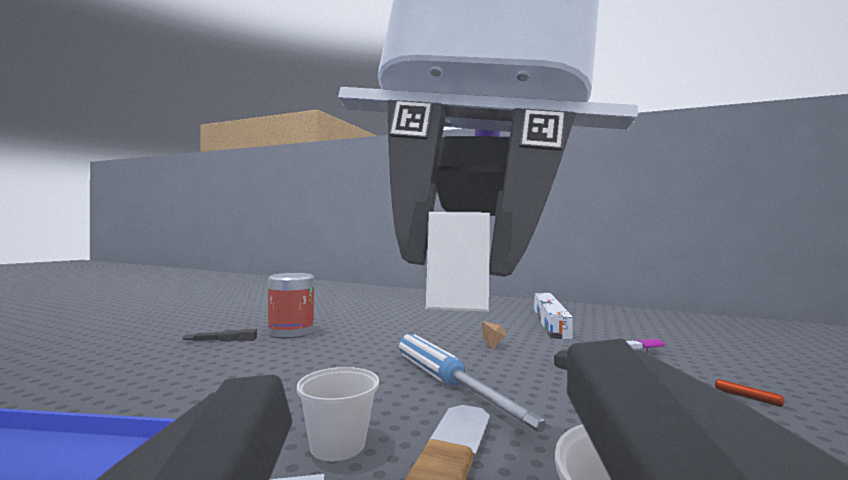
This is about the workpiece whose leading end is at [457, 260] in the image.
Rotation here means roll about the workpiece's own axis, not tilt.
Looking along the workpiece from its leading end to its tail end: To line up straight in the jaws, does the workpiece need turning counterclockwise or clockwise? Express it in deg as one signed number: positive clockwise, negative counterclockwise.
7

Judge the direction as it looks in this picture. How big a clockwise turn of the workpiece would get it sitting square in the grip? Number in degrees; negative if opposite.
7
